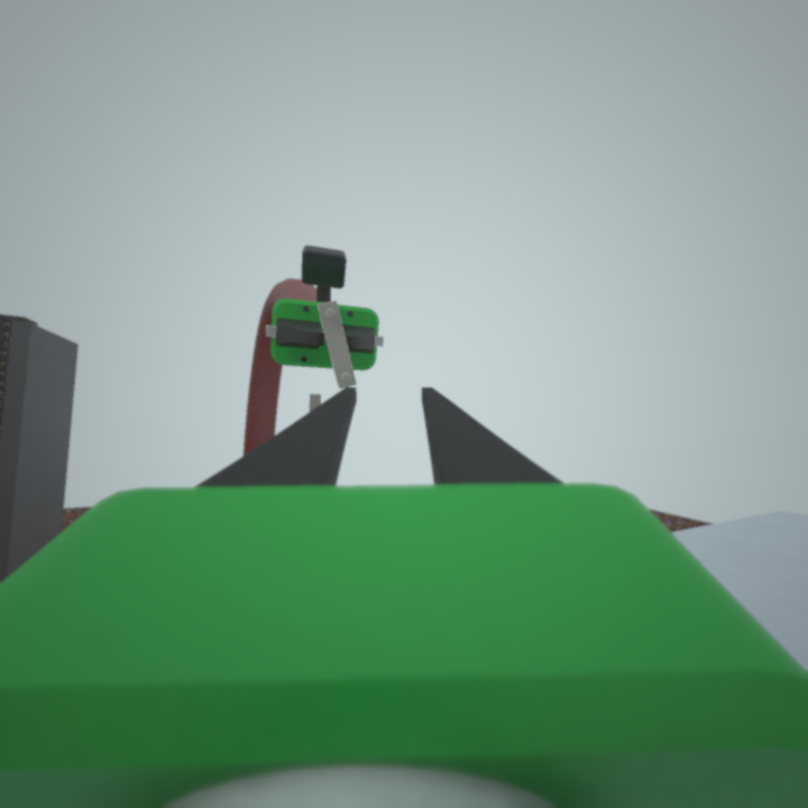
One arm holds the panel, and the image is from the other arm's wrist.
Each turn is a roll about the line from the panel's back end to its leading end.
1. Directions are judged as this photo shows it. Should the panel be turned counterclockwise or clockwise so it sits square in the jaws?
clockwise
